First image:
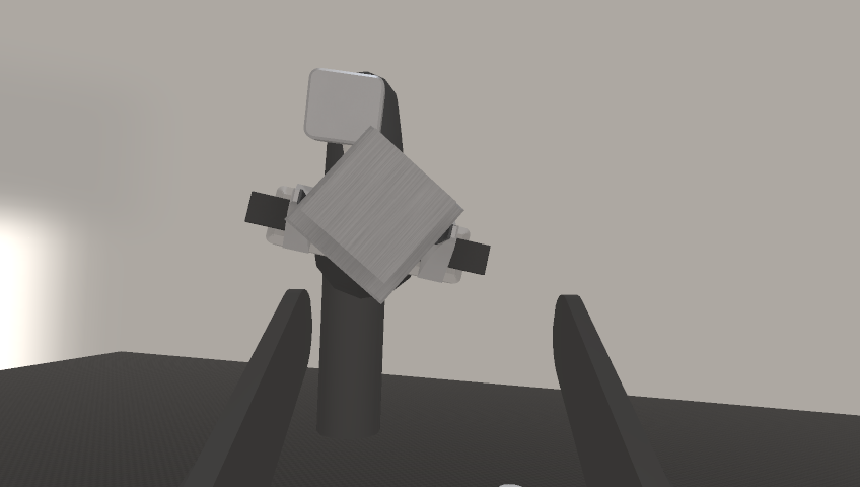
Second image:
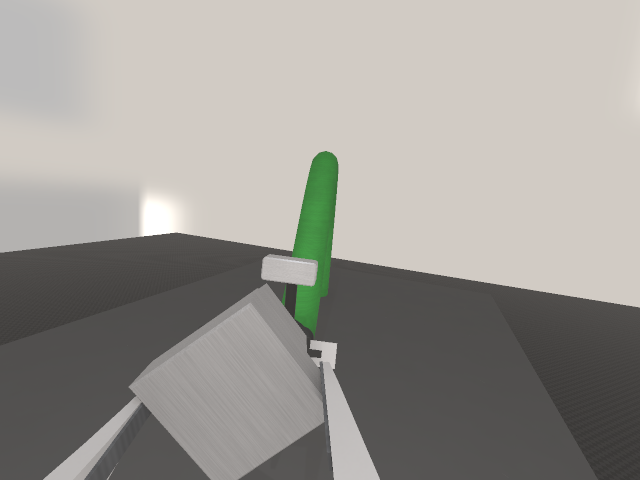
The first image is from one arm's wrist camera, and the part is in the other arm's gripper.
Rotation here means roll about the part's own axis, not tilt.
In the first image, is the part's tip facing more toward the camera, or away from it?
Toward
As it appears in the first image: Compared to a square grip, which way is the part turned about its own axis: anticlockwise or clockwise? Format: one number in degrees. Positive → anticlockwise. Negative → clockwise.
-29
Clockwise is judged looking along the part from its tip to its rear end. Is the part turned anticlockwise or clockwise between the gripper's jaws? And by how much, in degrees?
Clockwise, 29°
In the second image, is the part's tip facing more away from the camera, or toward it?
Away
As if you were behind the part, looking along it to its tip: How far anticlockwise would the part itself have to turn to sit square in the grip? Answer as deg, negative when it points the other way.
-29
